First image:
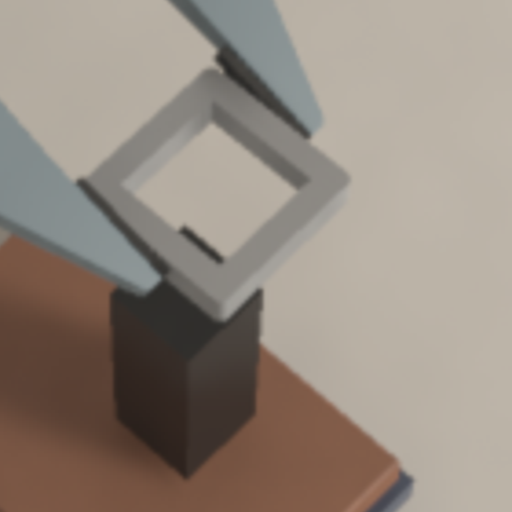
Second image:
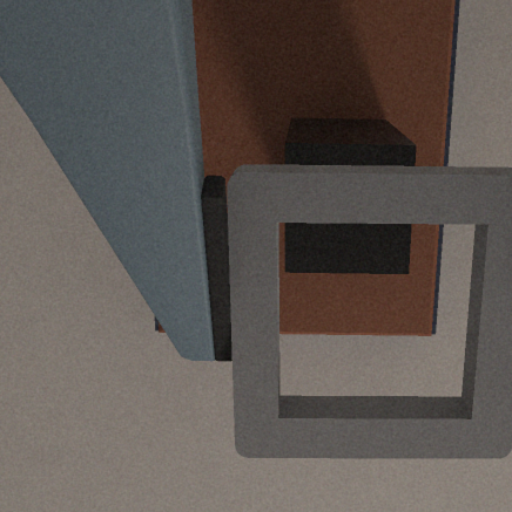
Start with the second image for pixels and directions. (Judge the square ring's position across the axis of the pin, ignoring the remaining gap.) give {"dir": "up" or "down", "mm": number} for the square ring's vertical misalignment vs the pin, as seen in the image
{"dir": "down", "mm": 5.7}

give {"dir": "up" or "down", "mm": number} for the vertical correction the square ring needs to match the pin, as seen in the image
{"dir": "up", "mm": 5.7}

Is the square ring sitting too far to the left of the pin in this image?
No

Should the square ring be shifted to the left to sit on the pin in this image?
Yes

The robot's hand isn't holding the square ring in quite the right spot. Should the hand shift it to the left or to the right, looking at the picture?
It should shift it to the left.
